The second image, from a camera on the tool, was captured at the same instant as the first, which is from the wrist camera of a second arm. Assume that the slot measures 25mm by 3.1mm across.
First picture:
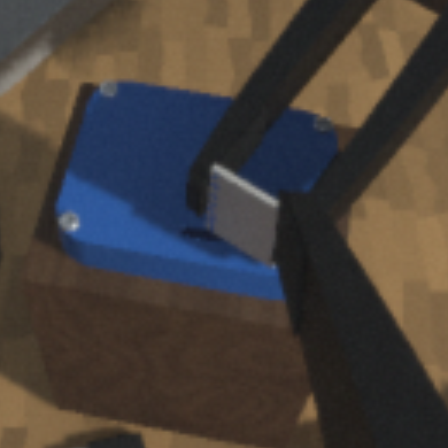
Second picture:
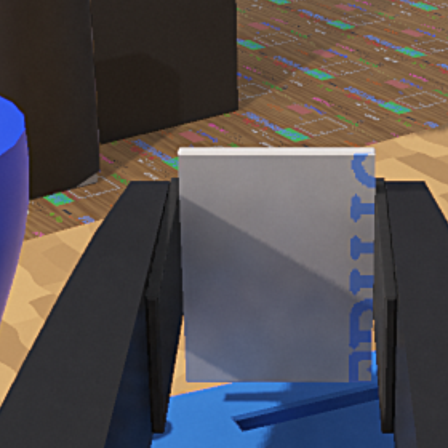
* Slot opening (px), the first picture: (223, 237)
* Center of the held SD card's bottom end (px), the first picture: (240, 245)
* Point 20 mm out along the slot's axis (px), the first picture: (228, 203)
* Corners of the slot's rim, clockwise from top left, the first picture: (183, 226), (264, 240), (263, 249), (181, 234)
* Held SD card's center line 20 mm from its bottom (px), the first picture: (246, 211)
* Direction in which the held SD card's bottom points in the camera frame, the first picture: [-0.01, 0.52, 0.85]
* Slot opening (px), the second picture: (328, 402)
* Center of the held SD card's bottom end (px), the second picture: (278, 379)
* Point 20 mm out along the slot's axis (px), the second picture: (329, 264)
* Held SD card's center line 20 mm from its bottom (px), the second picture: (277, 239)
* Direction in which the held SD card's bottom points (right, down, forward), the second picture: [0.00, 0.92, 0.40]
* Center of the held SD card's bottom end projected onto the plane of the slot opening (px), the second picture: (279, 399)
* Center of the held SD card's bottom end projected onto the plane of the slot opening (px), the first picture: (239, 250)

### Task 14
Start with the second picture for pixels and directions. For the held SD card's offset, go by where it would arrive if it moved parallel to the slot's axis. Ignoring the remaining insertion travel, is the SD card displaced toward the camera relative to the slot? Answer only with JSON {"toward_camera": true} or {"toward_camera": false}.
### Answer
{"toward_camera": false}

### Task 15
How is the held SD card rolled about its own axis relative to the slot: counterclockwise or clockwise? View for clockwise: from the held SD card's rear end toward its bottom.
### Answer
Clockwise

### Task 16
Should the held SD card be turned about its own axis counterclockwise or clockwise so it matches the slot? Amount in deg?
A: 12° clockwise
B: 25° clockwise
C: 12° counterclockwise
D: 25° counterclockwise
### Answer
D

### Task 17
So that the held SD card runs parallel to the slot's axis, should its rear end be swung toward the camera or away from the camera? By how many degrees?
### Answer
0°

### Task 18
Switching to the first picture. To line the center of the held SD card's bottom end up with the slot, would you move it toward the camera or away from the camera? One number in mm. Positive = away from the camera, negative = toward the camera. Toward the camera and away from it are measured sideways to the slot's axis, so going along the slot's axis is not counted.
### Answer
+3.6

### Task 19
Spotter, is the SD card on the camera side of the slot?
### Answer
Yes

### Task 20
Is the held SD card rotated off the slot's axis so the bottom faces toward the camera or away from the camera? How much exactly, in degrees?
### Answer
0°

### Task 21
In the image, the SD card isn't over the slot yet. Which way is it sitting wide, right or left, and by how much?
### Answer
Right, 5.4 mm
